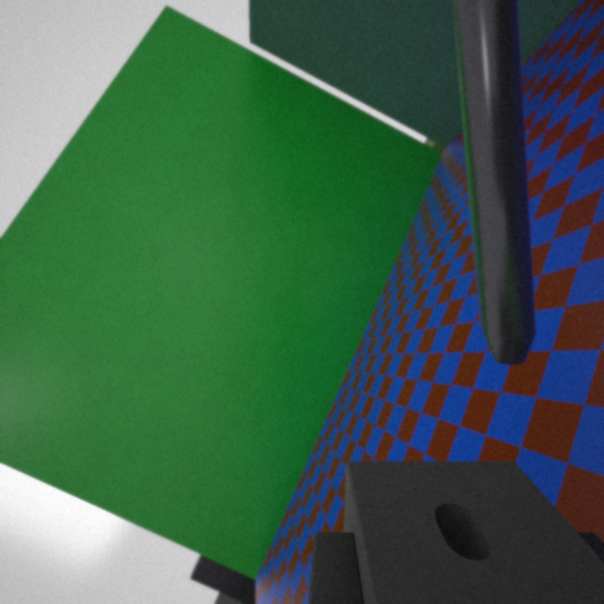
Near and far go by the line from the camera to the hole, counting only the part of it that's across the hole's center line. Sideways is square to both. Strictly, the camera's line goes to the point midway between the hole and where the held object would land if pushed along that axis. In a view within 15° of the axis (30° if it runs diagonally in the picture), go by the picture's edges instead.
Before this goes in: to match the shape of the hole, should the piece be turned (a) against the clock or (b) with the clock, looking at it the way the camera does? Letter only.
a
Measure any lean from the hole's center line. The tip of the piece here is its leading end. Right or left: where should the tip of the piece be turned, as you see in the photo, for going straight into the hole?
left
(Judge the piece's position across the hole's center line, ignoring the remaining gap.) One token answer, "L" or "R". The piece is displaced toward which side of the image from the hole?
R
